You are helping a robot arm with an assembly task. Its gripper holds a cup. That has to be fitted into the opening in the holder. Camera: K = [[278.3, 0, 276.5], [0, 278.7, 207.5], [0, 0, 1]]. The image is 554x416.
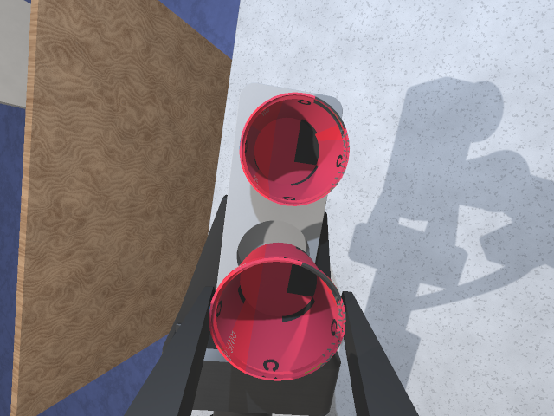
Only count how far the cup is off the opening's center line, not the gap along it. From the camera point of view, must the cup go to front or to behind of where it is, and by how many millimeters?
To front, 4 mm

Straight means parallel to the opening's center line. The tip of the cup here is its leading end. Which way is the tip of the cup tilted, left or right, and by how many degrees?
Right, 6 degrees

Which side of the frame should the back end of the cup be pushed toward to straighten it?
Right

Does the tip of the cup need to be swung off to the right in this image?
No.
